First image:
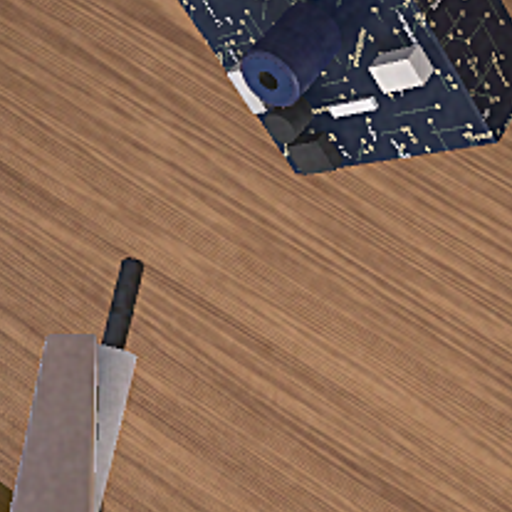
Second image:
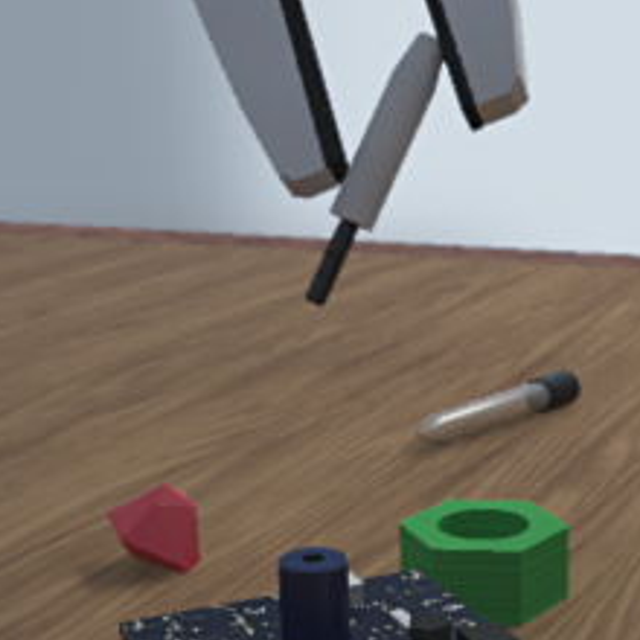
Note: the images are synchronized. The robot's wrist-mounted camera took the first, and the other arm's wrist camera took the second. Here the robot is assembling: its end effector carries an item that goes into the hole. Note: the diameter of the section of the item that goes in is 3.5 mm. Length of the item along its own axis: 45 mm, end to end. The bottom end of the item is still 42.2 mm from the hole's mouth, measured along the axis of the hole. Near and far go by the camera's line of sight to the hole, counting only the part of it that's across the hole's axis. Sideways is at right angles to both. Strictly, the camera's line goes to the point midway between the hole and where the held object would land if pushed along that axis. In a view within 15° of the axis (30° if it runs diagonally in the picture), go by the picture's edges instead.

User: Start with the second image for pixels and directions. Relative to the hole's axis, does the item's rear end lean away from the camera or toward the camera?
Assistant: Away
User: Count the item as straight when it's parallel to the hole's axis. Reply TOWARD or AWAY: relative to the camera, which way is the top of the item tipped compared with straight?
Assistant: AWAY
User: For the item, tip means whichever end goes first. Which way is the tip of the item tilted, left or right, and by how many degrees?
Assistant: Left, 27 degrees
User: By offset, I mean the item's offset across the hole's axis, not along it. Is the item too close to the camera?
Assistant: No.
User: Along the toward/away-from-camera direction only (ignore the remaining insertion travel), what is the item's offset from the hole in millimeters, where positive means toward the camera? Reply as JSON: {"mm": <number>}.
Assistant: {"mm": -2.5}
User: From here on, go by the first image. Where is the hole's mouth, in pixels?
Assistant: [268, 80]
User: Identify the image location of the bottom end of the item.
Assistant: [133, 260]
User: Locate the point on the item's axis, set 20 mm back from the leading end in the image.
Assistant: [102, 390]
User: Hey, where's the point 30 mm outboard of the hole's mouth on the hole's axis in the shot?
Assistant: [164, 194]
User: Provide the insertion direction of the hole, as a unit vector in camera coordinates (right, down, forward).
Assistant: [0.61, -0.61, 0.51]
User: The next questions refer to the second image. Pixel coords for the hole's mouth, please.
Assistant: [312, 558]
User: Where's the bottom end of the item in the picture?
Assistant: [313, 303]
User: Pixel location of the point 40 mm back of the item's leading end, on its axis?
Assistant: [419, 68]
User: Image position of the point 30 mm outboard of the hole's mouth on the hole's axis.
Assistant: [304, 382]
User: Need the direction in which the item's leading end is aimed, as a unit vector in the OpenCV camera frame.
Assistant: [-0.42, 0.90, 0.09]
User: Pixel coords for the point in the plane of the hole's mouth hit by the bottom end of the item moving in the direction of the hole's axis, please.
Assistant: [324, 552]
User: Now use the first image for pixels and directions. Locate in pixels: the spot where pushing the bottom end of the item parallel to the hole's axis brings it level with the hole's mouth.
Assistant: [283, 91]
